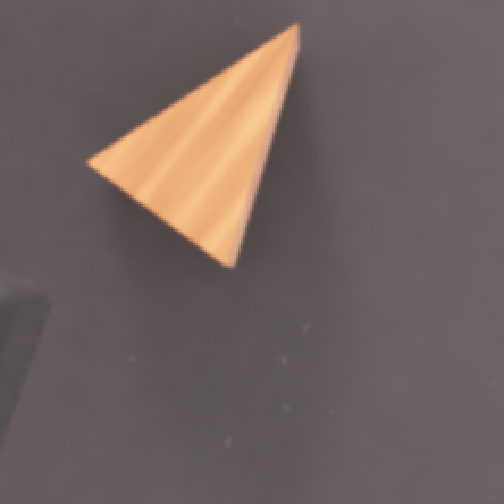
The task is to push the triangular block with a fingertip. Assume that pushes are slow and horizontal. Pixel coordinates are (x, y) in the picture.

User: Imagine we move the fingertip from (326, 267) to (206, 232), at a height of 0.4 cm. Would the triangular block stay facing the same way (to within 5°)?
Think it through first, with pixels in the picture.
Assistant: In the picture, it goes mostly left.
The center of mass is at (209, 156). Projected to the push's height, it's at (212, 160).
The push's line passes below the center of mass.
Pushing left, below the center of mass, turns it clockwise.
Answer: No
